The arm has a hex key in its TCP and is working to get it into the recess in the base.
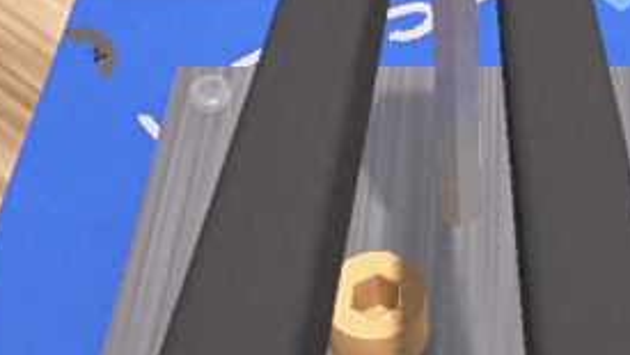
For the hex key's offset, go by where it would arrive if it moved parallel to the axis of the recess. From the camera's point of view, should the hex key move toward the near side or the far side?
Toward the near side.
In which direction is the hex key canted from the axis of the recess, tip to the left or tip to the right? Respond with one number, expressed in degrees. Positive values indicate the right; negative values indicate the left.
0
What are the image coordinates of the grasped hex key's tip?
(460, 210)
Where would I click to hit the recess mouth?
(375, 294)
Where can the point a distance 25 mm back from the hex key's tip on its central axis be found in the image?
(455, 33)
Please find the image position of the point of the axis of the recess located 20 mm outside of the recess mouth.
(364, 165)
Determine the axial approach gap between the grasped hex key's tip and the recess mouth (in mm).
10.4 mm
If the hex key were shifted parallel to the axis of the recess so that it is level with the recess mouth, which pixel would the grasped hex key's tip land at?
(462, 274)
